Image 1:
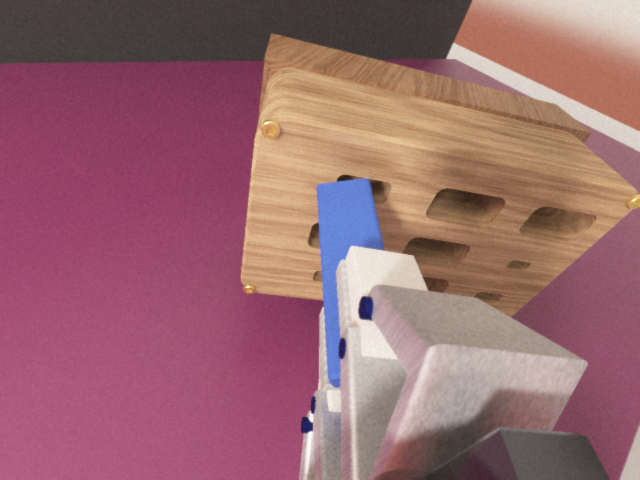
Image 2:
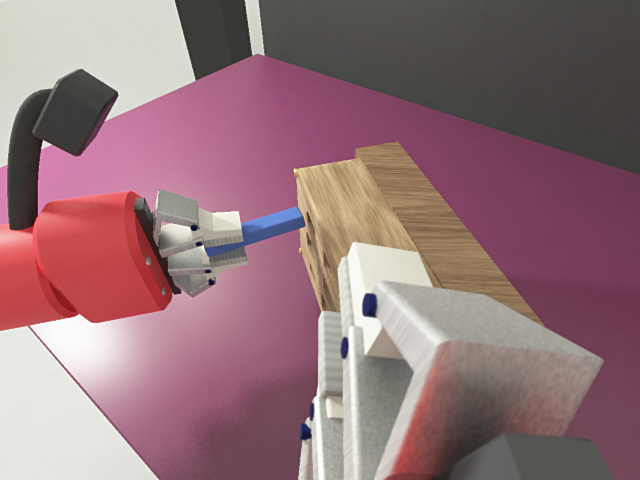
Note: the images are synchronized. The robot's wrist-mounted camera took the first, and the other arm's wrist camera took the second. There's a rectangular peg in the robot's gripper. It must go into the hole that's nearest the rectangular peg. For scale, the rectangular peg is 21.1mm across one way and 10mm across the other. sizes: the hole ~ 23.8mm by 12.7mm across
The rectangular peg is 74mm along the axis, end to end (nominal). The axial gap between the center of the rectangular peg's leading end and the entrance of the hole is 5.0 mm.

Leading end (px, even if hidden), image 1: (343, 188)
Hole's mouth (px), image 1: (362, 190)
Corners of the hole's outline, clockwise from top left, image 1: (339, 173), (394, 183), (383, 206), (331, 197)
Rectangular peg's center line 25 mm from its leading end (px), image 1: (349, 236)
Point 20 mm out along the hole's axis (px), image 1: (368, 222)
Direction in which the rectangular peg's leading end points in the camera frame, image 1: [-0.05, -0.78, 0.63]
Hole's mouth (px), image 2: (311, 225)
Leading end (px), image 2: (301, 216)
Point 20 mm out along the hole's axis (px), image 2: (285, 231)
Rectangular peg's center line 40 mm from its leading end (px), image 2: (251, 232)
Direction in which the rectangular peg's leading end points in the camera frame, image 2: [0.94, -0.31, 0.14]
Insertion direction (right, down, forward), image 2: [0.96, -0.21, 0.19]
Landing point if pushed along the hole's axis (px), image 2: (307, 214)
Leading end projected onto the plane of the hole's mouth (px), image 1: (342, 181)
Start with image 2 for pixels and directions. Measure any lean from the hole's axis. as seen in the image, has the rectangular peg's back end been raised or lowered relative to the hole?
it's been lowered.
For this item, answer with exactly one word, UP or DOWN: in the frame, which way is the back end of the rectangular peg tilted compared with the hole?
DOWN
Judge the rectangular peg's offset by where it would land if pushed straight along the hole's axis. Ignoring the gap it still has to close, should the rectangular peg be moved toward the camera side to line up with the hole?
Yes
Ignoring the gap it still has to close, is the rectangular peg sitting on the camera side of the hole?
No
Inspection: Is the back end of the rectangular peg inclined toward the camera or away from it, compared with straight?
The back end is inclined 2° away from the camera.
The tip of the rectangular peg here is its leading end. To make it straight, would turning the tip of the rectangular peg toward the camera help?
No
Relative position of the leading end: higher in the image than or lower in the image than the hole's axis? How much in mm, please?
Higher, 8.6 mm
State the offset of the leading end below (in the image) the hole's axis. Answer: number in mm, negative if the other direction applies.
-8.6
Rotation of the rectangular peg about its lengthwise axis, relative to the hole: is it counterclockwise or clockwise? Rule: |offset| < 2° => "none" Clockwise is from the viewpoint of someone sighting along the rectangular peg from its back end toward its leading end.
Counterclockwise
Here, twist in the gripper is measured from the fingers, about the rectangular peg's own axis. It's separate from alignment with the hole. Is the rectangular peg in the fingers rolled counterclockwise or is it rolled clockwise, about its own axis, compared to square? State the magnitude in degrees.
Counterclockwise, 20°
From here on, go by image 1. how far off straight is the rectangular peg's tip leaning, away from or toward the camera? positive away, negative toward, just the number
-6°
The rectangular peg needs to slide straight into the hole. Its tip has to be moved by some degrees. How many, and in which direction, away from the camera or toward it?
6 degrees, away from the camera.
